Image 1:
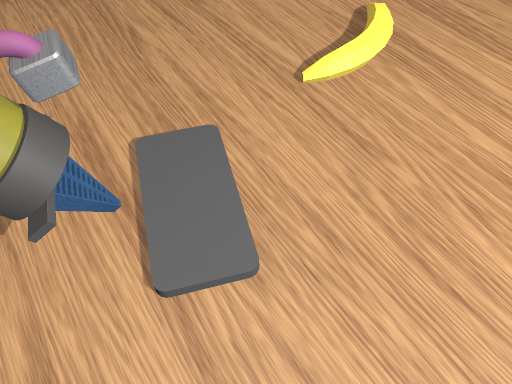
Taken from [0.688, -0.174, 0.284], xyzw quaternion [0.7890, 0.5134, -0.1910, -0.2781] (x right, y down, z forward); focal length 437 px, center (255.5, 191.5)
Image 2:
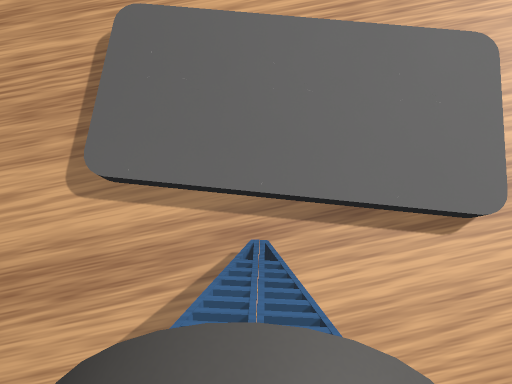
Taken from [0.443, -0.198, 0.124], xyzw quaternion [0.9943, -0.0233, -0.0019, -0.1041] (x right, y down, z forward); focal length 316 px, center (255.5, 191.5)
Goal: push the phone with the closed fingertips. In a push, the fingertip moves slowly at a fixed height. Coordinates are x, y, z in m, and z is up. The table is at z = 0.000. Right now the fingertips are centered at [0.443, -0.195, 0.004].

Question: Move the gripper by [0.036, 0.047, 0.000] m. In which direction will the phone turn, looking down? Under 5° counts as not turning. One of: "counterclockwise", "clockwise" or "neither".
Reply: counterclockwise
